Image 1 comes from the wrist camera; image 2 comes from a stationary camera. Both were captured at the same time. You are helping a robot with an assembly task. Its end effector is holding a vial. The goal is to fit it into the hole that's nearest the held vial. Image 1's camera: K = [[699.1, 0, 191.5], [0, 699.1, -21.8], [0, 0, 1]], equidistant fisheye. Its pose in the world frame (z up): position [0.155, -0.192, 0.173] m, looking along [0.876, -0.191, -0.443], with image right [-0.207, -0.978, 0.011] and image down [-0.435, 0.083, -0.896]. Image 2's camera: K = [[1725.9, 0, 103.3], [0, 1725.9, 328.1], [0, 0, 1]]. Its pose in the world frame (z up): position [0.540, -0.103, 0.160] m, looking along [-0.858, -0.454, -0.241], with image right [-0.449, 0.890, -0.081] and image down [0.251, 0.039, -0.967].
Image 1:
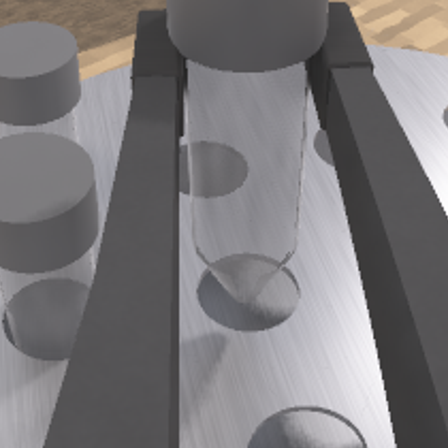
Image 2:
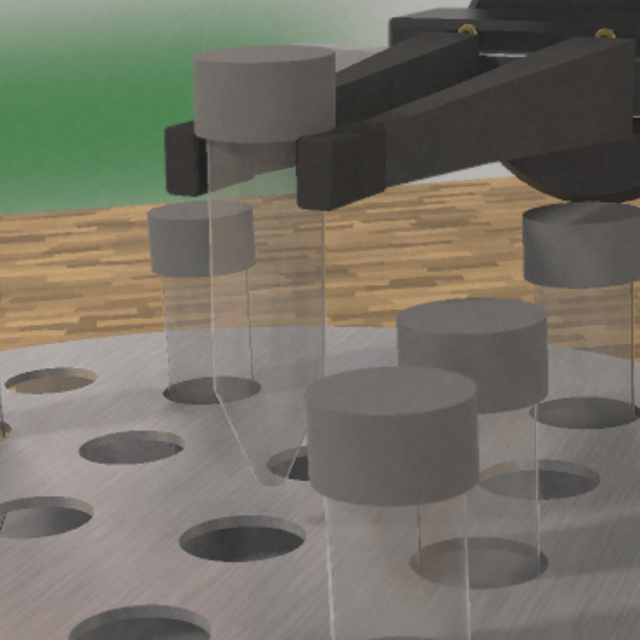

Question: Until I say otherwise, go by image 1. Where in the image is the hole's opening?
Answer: (248, 290)
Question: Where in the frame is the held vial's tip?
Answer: (244, 293)
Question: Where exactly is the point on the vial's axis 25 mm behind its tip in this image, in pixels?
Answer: (245, 217)
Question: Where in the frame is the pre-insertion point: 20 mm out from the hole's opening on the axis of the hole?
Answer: (254, 235)
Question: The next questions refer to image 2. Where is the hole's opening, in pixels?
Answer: (242, 537)
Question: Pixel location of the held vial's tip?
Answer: (271, 481)
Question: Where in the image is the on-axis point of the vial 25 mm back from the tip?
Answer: (269, 357)
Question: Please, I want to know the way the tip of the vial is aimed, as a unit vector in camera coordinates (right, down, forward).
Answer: [0.04, 0.96, 0.27]
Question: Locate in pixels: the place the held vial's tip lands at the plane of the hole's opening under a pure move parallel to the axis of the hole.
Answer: (274, 526)
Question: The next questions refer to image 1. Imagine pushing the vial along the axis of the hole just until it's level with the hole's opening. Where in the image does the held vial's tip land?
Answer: (241, 317)
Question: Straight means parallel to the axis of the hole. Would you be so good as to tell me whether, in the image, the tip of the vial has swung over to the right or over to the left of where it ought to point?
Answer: It has swung 2.7° over to the right.
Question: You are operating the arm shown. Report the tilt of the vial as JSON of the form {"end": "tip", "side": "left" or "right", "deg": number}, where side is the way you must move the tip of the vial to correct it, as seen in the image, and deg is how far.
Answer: {"end": "tip", "side": "left", "deg": 2.7}
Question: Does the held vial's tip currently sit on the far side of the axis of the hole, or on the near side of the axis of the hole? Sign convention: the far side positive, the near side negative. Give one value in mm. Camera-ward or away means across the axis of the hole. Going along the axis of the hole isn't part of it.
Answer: -8.2
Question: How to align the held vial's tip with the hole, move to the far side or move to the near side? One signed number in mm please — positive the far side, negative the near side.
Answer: 8.2
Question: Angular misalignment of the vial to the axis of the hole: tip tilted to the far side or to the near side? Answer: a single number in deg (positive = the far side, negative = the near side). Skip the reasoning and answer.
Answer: 0.4
